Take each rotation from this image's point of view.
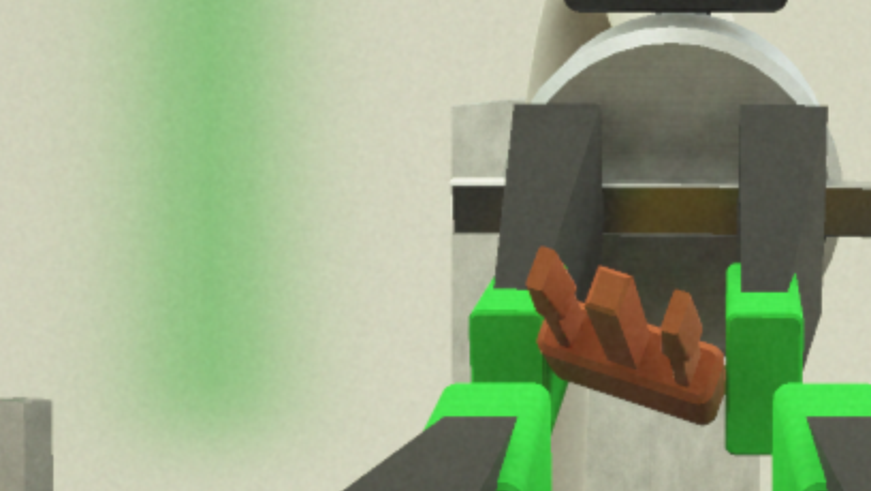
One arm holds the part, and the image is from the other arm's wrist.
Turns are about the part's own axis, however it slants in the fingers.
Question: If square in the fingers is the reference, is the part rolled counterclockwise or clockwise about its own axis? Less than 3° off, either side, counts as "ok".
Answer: clockwise
